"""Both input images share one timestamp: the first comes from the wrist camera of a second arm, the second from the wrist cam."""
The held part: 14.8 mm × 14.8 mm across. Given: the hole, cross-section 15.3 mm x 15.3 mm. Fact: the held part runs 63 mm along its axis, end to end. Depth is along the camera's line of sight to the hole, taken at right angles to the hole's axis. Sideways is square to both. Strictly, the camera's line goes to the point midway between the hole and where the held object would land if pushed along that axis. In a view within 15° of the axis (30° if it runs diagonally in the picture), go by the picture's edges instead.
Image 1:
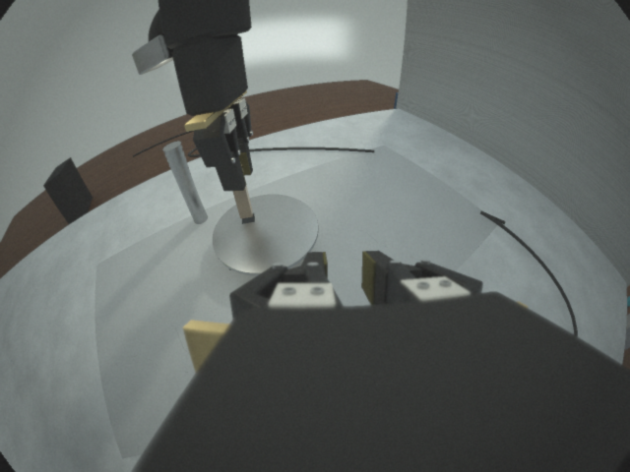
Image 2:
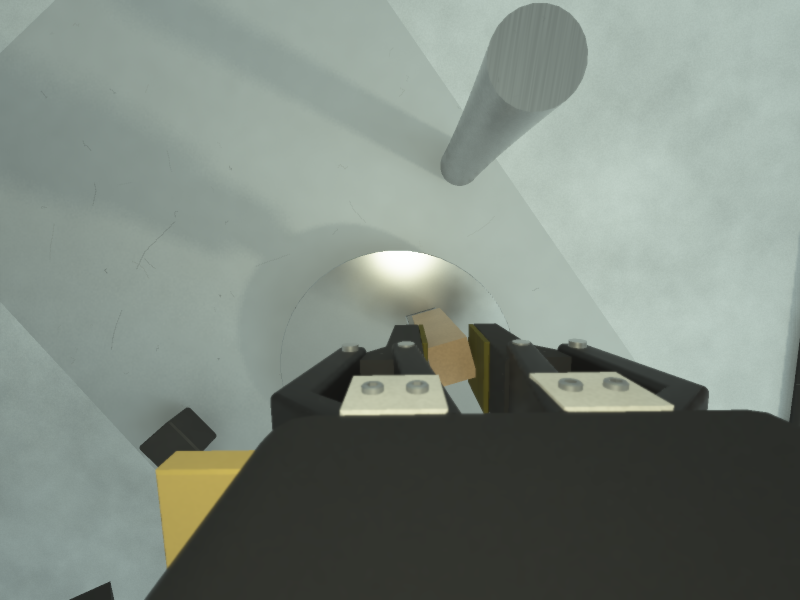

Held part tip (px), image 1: (246, 214)
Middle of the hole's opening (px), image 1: (248, 218)
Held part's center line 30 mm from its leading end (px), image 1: (241, 193)
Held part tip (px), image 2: (429, 325)
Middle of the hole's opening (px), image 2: (424, 326)
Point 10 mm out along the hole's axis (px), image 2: (425, 330)
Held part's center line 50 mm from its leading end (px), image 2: (445, 352)
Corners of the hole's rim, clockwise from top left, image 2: (406, 316), (434, 308), (442, 335), (414, 343)
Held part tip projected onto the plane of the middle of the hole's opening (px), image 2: (429, 323)
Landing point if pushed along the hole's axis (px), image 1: (247, 217)
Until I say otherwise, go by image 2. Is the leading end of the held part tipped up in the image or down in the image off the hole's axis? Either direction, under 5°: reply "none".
none
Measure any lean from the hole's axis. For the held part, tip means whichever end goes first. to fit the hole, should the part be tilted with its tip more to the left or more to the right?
right
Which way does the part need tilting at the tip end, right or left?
Right
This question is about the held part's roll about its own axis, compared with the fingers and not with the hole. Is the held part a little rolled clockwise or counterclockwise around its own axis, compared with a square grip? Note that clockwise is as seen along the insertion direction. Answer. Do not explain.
Counterclockwise
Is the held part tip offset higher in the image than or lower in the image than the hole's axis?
Higher
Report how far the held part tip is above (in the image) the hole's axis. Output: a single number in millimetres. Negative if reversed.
1.7
